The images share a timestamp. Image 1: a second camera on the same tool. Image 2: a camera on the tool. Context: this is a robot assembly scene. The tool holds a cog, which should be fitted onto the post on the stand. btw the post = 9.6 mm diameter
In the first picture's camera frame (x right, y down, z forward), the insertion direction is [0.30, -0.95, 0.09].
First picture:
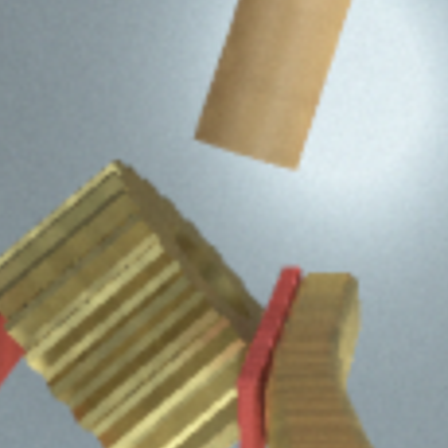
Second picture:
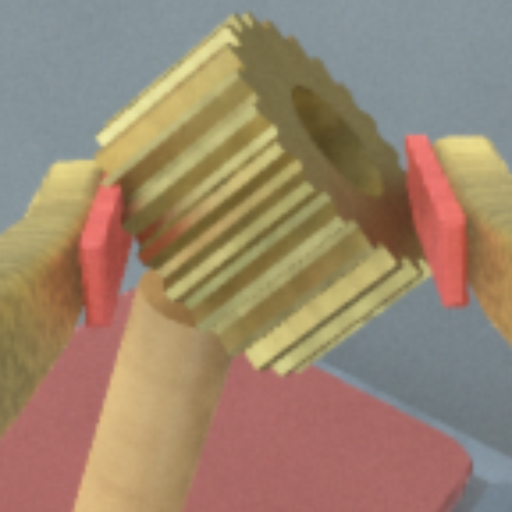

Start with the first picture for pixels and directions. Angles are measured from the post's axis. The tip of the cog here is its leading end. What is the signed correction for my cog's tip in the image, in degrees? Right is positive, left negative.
-32°

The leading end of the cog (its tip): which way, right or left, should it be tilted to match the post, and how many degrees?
Left, 32°

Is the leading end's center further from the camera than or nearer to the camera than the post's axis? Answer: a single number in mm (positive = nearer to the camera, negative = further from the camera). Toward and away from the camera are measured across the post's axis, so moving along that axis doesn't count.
8

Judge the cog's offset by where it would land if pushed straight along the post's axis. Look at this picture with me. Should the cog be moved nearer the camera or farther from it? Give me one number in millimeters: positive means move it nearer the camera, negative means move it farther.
-8 mm
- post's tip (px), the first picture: [245, 154]
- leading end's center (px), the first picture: [209, 271]
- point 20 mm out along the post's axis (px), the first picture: [174, 373]
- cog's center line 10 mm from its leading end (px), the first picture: [117, 349]
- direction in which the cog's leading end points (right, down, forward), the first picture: [0.76, -0.65, 0.06]
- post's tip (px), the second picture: [193, 296]
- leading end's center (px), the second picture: [206, 244]
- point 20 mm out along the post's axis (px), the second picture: [257, 89]
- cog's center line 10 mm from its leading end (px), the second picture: [302, 168]
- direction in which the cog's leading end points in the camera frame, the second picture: [-0.73, 0.58, 0.36]
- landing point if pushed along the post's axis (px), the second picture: [175, 347]
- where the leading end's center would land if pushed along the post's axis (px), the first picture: [246, 157]

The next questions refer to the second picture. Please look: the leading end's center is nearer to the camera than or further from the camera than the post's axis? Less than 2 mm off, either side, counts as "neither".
nearer

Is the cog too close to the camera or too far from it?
Too close
